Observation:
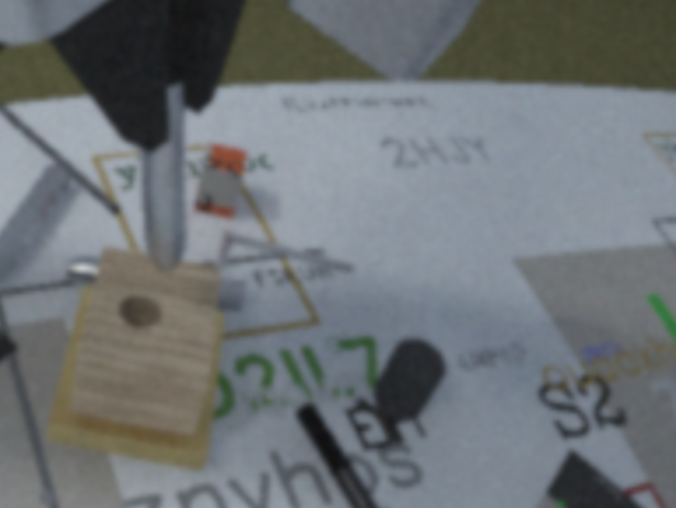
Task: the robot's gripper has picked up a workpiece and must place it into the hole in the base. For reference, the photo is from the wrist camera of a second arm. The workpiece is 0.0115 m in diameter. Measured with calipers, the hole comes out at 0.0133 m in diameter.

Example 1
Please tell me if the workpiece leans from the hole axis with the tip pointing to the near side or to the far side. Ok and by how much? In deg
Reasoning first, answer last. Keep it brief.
If it were straight, the workpiece would be seen about 46° from end-on
It's seen about 42° from end-on
Its top leans 46 - 42 = 4° to the near side, so its tip points to the far side
Answer: 4 degrees to the far side
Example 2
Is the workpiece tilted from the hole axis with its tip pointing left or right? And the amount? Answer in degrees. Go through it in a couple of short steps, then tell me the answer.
Tip at x=166, y=262
30 mm back along its center line: x=163, y=183
If it were straight, that would be at x=182, y=180
The difference has a component of 18.2 px left
At about 3.96 px/mm, that's 18.2 / 3.96 = 4.6 mm
Its top leans asin(4.6 / 30) = 9° that way, so its tip points right
Answer: 9 degrees right
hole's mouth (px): x=140, y=311
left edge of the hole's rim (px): x=118, y=307
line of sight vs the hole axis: 42 degrees
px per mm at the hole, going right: 3.3
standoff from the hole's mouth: 24.8 mm
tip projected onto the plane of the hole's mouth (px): x=154, y=321
